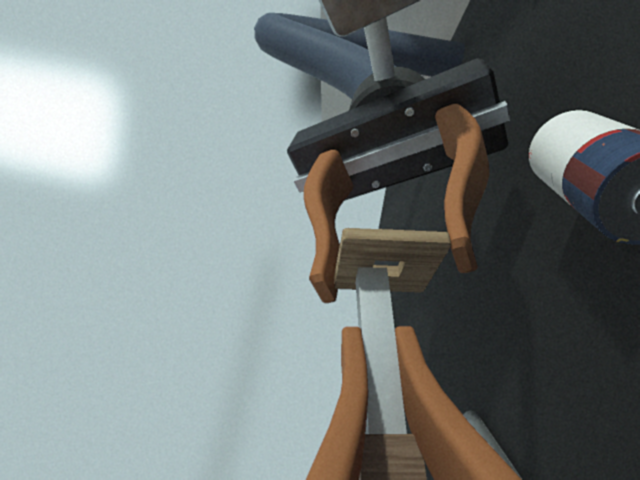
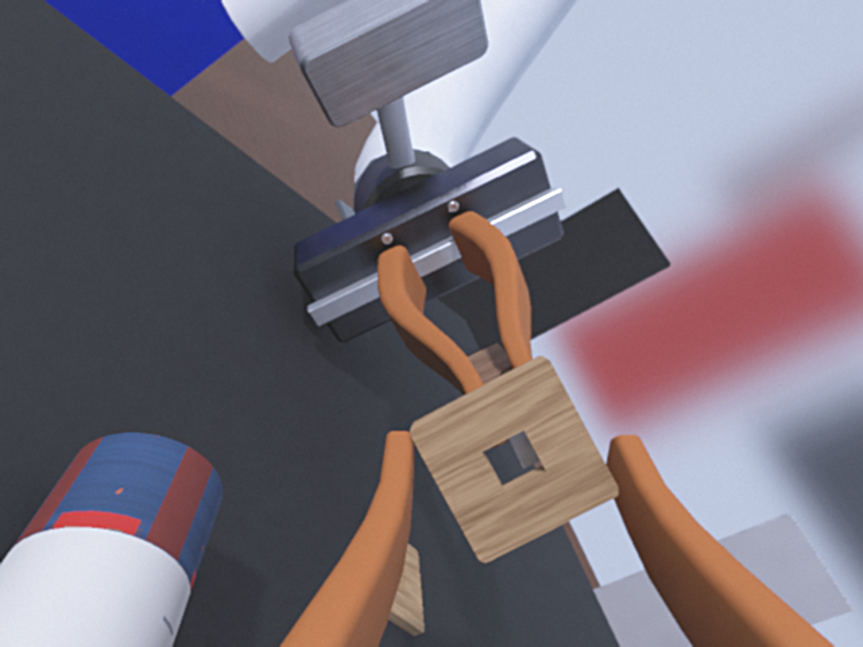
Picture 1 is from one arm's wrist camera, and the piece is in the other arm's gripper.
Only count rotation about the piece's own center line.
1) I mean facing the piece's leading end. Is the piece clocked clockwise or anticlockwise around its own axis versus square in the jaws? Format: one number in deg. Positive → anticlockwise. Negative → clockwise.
-29

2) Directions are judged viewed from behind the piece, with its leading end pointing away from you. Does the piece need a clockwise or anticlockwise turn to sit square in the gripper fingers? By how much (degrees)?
29° clockwise

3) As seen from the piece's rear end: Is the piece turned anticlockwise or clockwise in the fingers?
anticlockwise

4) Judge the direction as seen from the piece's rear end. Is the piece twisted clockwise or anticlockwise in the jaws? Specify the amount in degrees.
29° anticlockwise
